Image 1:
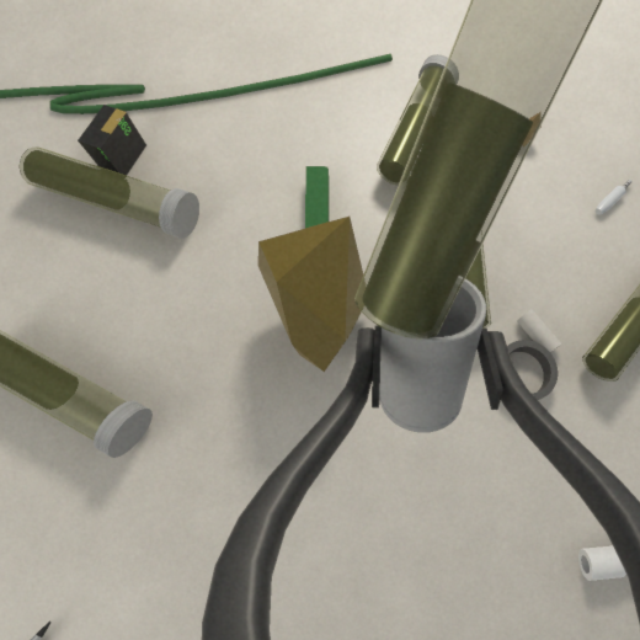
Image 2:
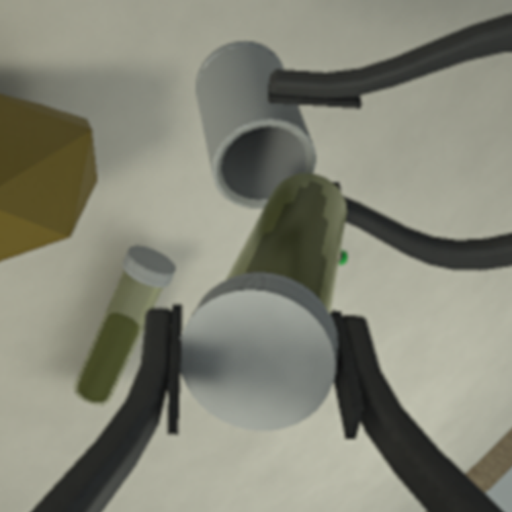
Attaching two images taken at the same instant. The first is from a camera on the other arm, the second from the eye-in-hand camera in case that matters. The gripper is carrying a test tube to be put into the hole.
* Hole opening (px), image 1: (434, 301)
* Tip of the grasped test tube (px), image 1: (396, 315)
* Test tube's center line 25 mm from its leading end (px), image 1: (430, 238)
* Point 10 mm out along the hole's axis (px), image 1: (437, 278)
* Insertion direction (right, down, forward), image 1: [-0.05, 0.68, 0.74]
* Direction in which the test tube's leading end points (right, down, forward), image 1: [-0.38, 0.83, 0.40]
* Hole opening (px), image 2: (264, 167)
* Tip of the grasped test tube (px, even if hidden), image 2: (306, 211)
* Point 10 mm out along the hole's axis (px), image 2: (269, 185)
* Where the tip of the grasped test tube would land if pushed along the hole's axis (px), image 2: (302, 197)
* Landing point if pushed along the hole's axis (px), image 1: (395, 333)

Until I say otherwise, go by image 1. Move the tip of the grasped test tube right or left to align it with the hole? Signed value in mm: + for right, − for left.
11.2

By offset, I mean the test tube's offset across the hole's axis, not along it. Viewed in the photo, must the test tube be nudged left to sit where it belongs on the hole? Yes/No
No

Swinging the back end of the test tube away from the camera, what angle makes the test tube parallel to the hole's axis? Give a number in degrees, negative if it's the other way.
-23

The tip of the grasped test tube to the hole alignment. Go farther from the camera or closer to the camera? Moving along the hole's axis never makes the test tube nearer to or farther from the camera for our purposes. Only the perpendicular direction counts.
Farther

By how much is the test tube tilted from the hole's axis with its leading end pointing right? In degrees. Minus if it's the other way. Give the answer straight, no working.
-18

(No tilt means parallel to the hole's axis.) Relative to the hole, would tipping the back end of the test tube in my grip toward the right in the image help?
No

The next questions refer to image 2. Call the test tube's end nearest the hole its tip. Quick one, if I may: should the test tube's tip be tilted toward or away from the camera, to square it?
Toward

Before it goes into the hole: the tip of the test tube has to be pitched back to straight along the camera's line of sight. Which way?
Toward the lens
